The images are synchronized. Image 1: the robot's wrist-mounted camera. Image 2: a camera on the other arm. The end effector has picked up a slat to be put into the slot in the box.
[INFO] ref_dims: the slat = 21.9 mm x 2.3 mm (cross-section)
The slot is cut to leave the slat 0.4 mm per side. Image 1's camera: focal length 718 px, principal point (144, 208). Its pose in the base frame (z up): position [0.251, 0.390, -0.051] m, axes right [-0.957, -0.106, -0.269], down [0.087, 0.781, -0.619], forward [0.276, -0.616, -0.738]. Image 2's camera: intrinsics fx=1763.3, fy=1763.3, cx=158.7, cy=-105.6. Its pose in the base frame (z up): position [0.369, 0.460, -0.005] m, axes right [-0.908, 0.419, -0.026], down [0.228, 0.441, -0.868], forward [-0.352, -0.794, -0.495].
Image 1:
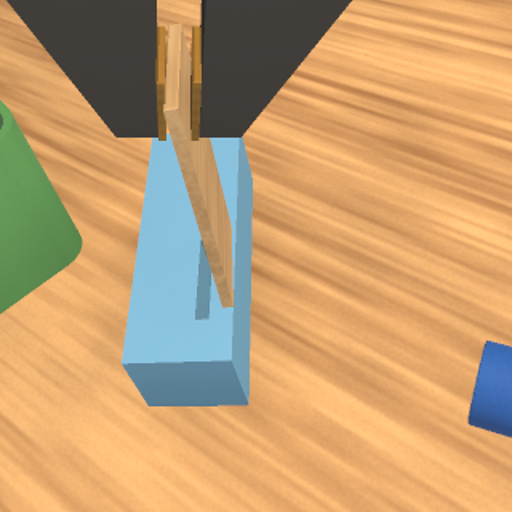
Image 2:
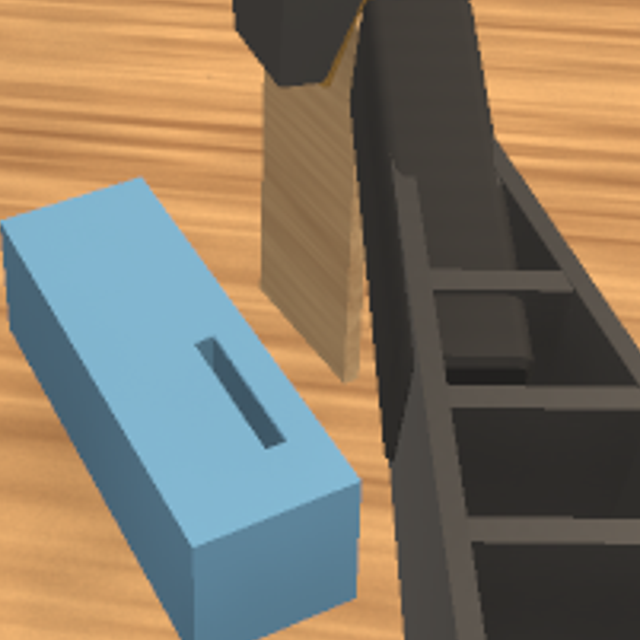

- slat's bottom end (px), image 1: (227, 265)
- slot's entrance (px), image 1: (203, 277)
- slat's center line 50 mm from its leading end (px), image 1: (180, 92)
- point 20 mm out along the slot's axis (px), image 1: (184, 227)
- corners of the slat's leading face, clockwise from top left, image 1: (221, 227), (231, 226), (233, 307), (222, 308)
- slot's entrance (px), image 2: (238, 389)
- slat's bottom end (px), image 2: (307, 333)
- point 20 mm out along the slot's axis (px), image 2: (237, 283)
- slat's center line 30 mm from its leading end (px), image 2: (313, 157)
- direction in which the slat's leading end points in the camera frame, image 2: [0.01, 0.88, 0.47]
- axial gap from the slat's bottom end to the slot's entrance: 12.1 mm
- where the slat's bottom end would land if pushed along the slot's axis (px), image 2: (306, 396)
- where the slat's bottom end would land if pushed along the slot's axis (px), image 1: (236, 294)
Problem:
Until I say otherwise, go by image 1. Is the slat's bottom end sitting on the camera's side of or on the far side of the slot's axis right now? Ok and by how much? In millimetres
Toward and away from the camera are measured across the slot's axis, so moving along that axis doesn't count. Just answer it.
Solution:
camera's side, 7.7 mm
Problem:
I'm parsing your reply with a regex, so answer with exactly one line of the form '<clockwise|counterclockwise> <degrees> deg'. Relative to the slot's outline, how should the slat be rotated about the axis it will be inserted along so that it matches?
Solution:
clockwise 3 deg
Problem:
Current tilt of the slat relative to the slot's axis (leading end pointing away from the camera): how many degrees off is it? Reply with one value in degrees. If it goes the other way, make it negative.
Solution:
-1
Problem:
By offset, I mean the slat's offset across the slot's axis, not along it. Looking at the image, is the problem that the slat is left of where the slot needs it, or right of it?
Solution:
It's right of it.
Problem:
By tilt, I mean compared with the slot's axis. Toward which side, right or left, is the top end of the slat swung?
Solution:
right
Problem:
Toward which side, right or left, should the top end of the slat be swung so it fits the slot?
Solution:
left
